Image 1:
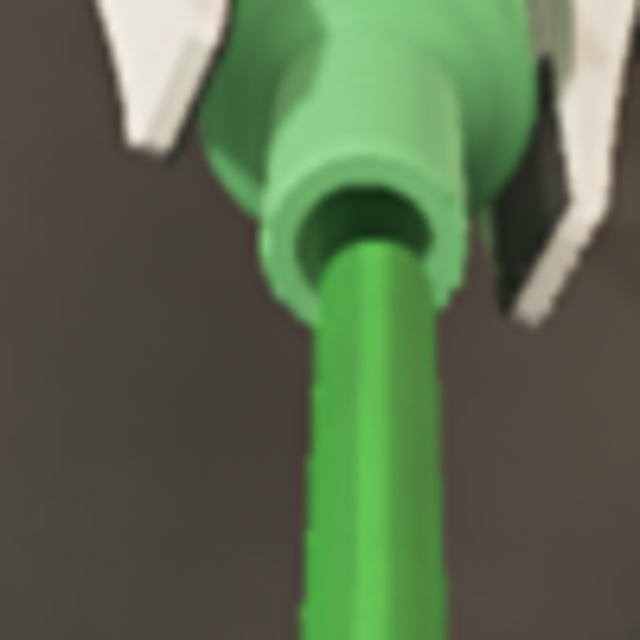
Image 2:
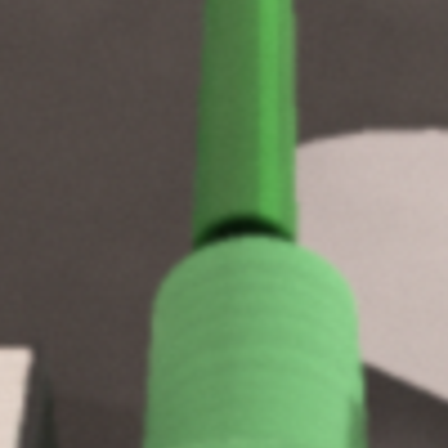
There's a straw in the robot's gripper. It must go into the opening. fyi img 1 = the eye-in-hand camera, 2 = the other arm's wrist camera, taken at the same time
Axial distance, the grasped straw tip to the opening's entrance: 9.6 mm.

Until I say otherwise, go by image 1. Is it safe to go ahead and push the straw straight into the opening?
No. Shift the straw 1 mm left. Then push it straight in.
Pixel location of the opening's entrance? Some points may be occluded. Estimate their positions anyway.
(365, 248)
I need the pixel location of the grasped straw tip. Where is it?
(376, 296)
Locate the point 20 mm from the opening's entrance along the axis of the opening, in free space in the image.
(365, 345)
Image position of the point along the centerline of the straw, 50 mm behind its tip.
(375, 584)
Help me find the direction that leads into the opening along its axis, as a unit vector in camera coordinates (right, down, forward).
[0.00, -0.66, 0.75]
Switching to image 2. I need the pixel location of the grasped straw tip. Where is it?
(244, 255)
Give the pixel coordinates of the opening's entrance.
(255, 317)
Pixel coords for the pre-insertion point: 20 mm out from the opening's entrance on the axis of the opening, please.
(255, 198)
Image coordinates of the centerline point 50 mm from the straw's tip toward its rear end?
(248, 11)
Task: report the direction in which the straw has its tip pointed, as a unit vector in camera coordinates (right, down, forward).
[0.00, 0.65, -0.76]
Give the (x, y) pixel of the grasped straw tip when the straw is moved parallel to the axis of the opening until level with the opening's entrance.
(244, 315)
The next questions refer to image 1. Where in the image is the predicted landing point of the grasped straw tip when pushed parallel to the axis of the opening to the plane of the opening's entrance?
(376, 251)
